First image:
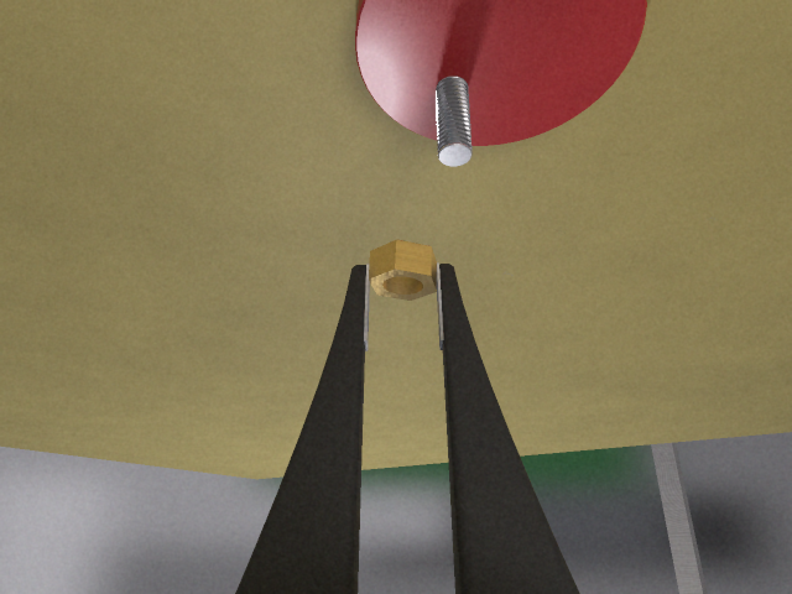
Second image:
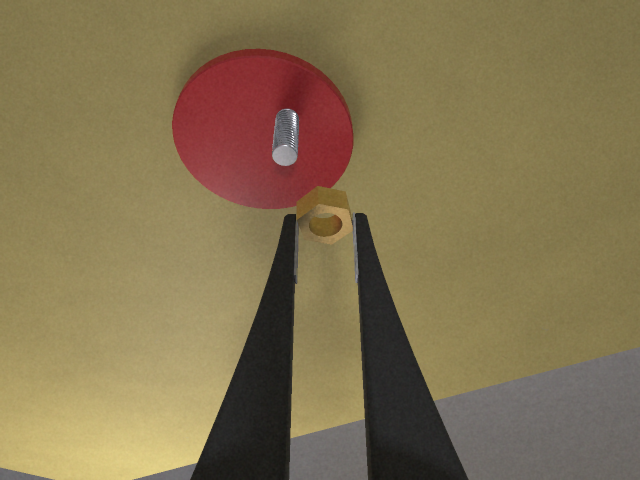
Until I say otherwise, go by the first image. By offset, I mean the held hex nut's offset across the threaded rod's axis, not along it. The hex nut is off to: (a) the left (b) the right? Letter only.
a

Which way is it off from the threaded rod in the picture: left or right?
Left

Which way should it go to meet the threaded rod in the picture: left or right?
Right

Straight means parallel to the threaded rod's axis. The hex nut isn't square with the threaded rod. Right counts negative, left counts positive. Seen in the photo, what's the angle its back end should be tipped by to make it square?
-2°

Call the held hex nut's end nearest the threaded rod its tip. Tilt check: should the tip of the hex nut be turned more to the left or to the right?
left

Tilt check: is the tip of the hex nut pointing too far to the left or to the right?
right

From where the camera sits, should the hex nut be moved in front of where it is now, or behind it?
in front

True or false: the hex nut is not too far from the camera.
False

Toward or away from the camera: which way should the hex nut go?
Toward the camera
